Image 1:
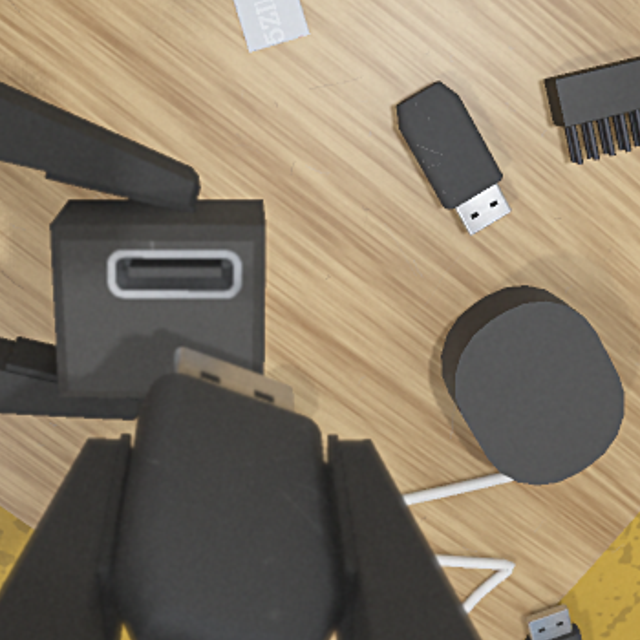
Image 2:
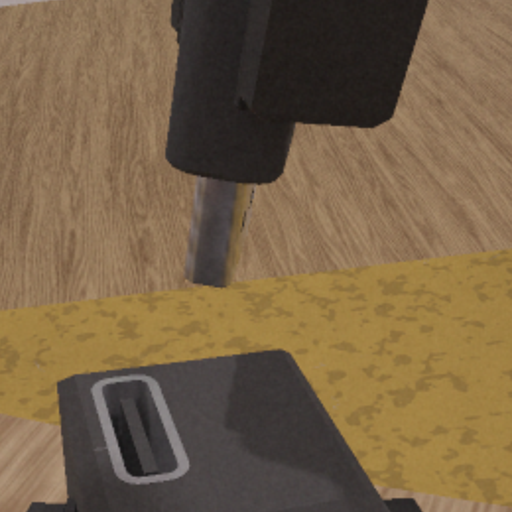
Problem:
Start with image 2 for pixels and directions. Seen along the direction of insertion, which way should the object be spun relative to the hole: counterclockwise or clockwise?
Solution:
It should be spun counterclockwise.
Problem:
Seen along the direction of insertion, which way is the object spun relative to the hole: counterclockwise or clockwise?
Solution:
It's spun clockwise.
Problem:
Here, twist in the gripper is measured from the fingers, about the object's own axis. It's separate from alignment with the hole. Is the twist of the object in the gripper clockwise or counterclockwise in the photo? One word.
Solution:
clockwise
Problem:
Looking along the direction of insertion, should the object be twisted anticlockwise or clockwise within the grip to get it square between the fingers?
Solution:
anticlockwise
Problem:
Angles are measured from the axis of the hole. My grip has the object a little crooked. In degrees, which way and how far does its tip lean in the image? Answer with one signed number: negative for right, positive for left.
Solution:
7°
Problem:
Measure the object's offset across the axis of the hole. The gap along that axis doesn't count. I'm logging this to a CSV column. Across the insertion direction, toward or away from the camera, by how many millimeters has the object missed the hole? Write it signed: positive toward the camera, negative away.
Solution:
-9
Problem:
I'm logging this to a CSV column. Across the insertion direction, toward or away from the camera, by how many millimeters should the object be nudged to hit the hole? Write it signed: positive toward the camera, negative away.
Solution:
9
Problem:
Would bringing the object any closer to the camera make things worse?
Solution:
No
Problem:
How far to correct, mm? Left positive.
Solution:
7 mm
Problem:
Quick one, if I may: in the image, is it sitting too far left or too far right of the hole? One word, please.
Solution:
right
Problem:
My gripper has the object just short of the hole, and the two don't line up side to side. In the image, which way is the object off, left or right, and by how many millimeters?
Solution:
Right, 7 mm
